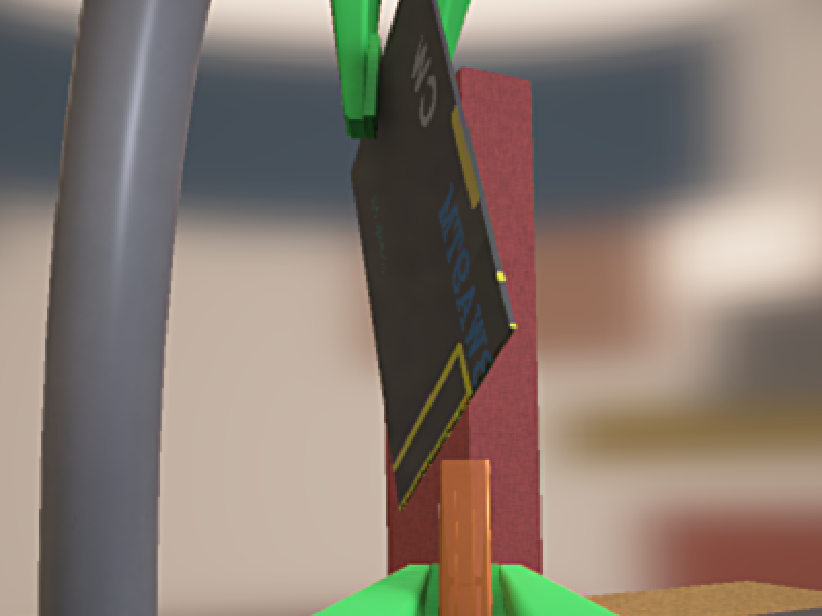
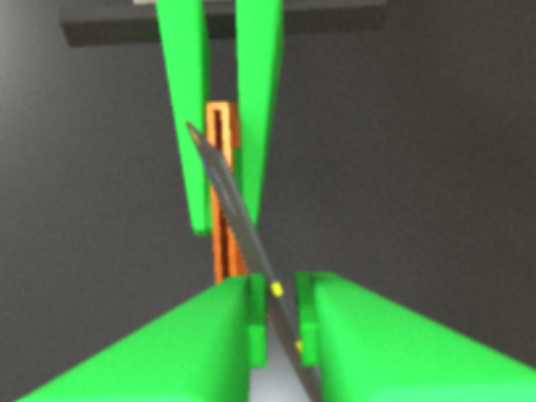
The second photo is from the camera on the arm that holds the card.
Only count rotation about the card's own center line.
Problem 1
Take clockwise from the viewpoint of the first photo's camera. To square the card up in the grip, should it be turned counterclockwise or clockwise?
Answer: Counterclockwise

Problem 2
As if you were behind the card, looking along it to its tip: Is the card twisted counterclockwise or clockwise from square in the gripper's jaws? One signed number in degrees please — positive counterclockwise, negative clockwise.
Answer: 20

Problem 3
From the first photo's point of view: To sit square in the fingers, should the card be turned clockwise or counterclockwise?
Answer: Counterclockwise

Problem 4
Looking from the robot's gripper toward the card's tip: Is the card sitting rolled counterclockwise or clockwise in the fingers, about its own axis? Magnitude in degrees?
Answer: 20 degrees counterclockwise
